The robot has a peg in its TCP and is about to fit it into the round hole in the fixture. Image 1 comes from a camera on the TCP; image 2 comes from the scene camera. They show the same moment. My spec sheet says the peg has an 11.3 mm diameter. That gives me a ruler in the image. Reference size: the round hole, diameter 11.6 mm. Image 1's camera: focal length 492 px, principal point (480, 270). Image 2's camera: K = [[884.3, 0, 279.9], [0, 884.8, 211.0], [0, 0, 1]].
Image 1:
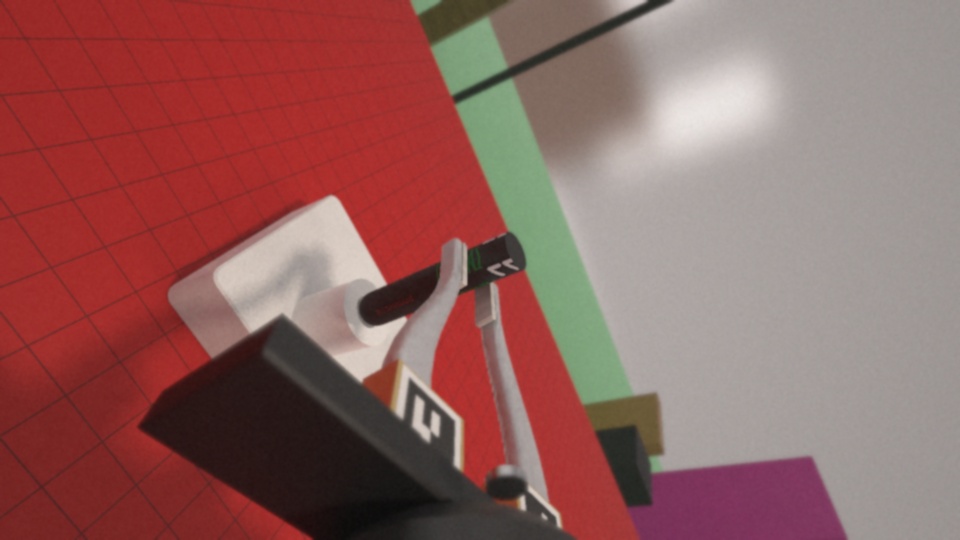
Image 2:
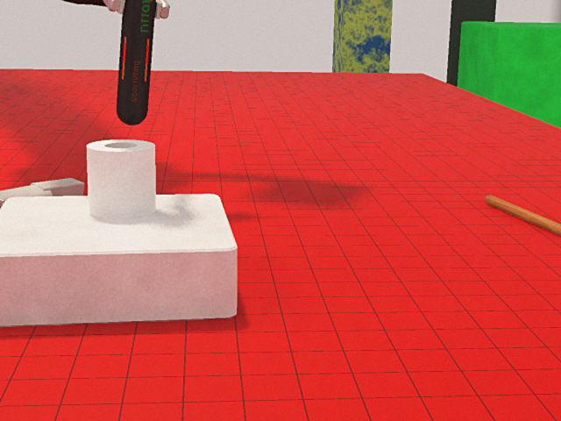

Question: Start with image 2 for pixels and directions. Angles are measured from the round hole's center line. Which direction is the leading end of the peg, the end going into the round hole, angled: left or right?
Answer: left

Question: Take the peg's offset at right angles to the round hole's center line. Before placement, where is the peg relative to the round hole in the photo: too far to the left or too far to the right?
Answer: It's too far to the right.

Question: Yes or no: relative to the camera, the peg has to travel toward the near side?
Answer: Yes
